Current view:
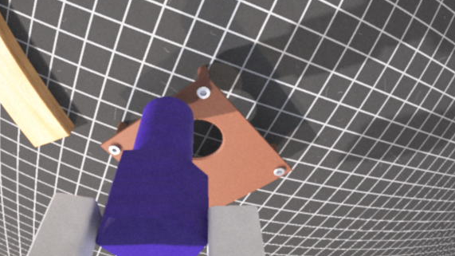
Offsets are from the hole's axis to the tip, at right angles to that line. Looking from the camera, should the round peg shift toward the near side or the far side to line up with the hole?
Far side
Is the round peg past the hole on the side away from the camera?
No
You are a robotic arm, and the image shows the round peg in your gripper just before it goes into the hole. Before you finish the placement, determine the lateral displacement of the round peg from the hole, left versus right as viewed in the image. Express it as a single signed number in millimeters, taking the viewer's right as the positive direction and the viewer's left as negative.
-13.7 mm
